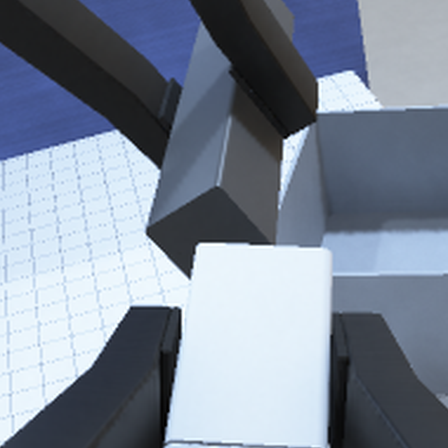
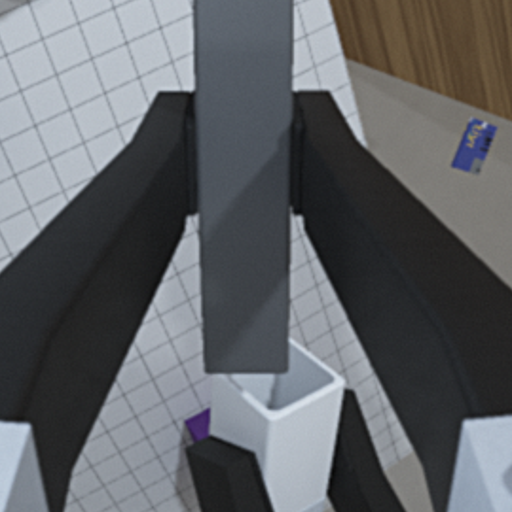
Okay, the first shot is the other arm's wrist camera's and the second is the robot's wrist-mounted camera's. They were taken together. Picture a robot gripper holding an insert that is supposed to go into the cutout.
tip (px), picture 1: (210, 241)
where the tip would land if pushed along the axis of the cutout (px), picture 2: (243, 391)
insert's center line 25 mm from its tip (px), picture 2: (244, 235)
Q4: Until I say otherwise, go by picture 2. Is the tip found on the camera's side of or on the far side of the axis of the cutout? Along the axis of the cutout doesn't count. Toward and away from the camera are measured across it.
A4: camera's side
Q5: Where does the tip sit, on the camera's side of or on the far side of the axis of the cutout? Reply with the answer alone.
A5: camera's side
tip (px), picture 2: (245, 349)
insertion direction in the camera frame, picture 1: [-0.04, 0.64, -0.77]
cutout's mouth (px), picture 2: (278, 373)
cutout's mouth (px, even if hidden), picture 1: (263, 293)
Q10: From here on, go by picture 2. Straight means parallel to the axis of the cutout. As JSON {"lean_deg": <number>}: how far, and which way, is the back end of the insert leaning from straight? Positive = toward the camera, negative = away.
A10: {"lean_deg": -4}
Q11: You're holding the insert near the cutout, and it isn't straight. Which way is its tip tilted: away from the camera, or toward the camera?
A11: toward
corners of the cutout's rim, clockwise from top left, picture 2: (218, 366), (283, 336), (338, 379), (272, 414)
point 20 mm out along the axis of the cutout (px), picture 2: (286, 295)
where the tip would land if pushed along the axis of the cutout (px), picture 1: (202, 288)
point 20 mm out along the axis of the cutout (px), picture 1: (271, 208)
